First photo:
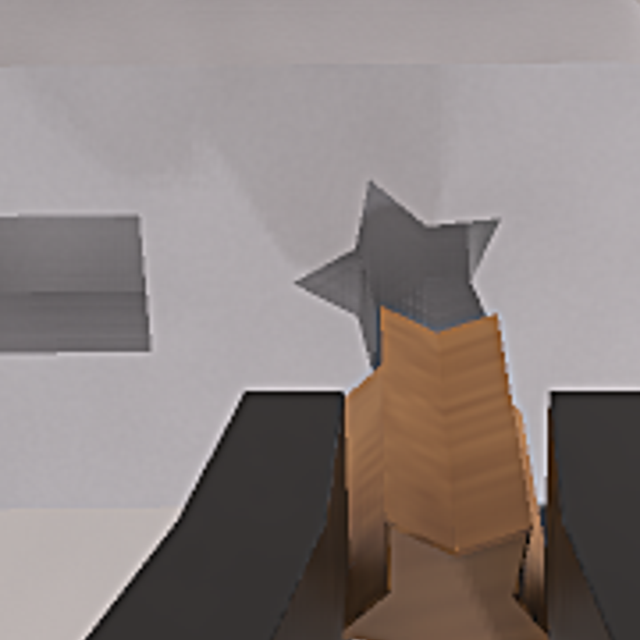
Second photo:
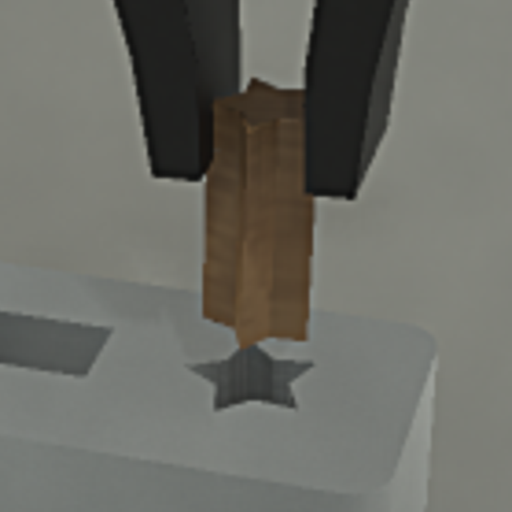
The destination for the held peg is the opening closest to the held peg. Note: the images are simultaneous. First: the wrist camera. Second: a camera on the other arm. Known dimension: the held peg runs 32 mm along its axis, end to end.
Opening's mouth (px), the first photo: x=407, y=282
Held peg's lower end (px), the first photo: x=432, y=380
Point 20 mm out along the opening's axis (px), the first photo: x=406, y=389
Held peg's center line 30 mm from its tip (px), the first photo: x=449, y=591
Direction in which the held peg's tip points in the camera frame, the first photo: [-0.05, -0.45, 0.89]
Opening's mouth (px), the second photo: x=252, y=377
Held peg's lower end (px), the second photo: x=260, y=321
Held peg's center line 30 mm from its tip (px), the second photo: x=268, y=118
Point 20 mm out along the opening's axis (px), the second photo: x=253, y=251
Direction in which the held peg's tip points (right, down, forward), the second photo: [-0.02, 0.83, 0.56]
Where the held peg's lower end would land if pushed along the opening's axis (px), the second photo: x=259, y=393
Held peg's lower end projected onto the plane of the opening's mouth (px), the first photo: x=431, y=319
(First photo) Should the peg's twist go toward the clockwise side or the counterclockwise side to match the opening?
clockwise
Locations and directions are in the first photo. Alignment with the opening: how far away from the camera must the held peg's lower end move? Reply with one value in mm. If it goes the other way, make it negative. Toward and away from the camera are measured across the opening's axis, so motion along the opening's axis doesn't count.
-3.4
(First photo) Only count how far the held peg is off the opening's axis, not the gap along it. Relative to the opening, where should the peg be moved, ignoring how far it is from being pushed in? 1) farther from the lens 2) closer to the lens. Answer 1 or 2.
2
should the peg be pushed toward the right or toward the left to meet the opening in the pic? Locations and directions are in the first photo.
toward the left
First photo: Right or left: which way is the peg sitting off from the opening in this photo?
right
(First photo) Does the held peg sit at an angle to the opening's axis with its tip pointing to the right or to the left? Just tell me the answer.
Left
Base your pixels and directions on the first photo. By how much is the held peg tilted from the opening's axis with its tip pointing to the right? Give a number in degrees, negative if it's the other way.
-2
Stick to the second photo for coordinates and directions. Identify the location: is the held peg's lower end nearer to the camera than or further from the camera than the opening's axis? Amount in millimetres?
Nearer, 3.8 mm
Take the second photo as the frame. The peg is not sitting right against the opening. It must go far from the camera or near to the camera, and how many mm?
Far from the camera, by 3.8 mm.
